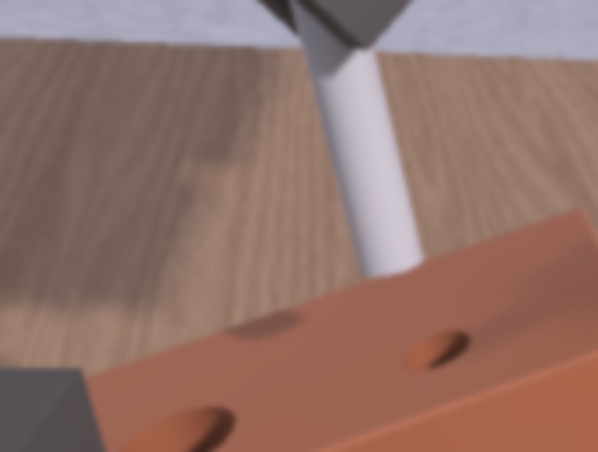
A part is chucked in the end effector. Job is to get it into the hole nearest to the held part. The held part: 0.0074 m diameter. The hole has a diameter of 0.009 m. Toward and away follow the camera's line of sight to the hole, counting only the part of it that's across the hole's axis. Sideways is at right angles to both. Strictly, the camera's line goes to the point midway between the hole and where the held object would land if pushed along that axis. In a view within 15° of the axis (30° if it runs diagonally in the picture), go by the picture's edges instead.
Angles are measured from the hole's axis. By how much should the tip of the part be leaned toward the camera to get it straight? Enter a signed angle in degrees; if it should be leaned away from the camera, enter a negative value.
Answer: -4.2°
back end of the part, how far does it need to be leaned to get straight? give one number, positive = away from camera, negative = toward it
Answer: -4.2°
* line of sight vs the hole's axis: 64.7 degrees
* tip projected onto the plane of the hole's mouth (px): (430,359)
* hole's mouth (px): (435,350)
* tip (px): (391,264)
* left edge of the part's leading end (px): (359,271)
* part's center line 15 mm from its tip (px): (360,140)
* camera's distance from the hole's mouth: 18.2 cm
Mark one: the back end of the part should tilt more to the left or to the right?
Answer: left
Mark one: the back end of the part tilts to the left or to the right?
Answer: right
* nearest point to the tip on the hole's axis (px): (396,256)
